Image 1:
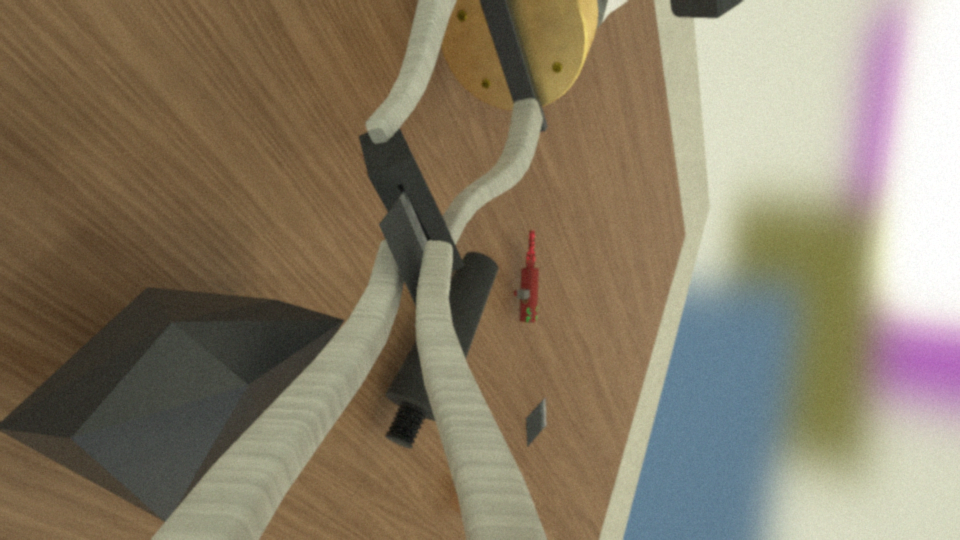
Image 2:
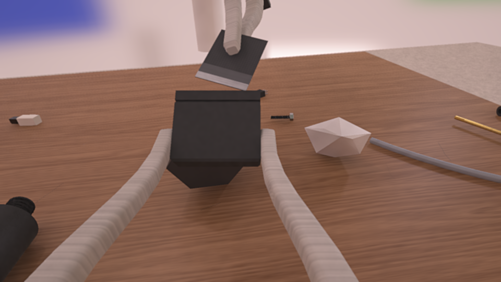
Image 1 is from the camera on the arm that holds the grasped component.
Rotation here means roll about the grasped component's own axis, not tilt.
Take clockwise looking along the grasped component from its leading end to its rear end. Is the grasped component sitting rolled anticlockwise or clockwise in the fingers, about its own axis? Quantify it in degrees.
23 deg clockwise
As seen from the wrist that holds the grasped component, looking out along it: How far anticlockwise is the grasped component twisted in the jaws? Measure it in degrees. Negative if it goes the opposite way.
23
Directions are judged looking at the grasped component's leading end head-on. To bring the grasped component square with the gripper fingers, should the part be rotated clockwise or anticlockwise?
Anticlockwise
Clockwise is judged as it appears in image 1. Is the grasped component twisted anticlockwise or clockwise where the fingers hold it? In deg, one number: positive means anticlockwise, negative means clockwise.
23
